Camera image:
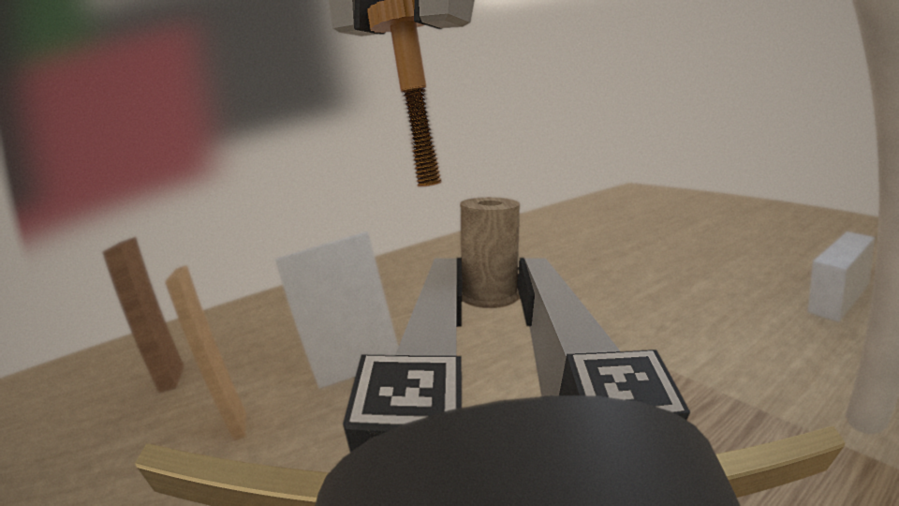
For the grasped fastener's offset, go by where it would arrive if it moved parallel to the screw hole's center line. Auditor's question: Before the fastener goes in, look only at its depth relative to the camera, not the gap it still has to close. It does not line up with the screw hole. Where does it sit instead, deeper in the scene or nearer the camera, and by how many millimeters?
Nearer the camera, 26.5 mm
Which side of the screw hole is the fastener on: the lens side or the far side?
the lens side
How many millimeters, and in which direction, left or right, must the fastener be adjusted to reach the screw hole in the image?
15.1 mm, right
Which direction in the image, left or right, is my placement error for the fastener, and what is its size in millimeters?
Left, 15.1 mm
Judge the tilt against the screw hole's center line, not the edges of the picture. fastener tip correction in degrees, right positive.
-8.0
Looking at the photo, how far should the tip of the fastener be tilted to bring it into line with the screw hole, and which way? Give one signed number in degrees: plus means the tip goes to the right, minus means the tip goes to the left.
-8.0°
